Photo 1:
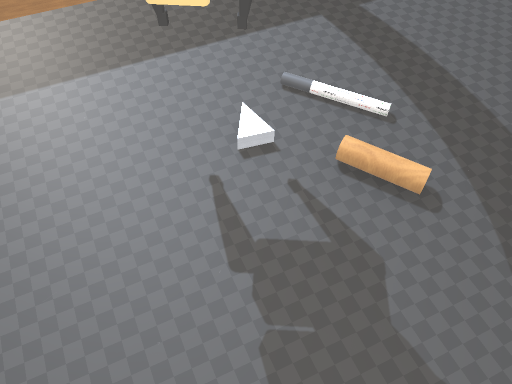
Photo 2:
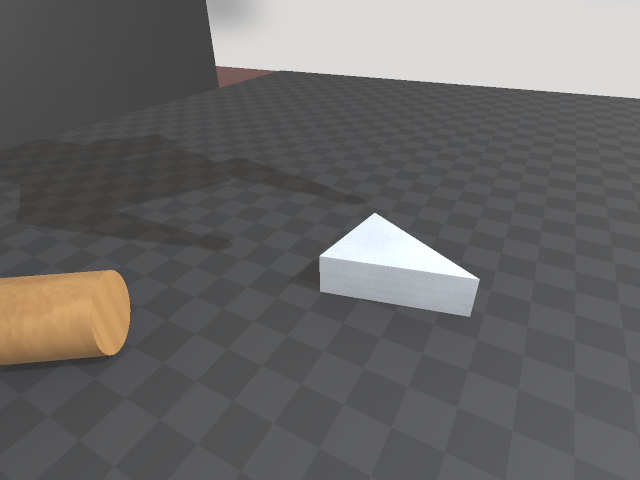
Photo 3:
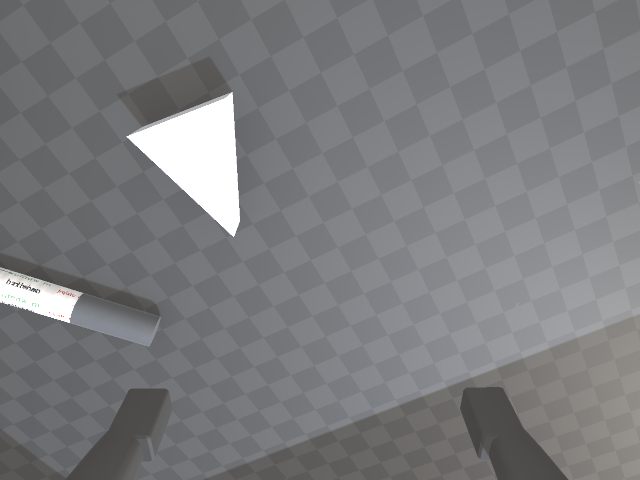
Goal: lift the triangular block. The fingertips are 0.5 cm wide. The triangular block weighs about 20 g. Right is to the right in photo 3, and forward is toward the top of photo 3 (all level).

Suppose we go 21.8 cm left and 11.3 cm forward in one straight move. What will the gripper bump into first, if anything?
Nothing
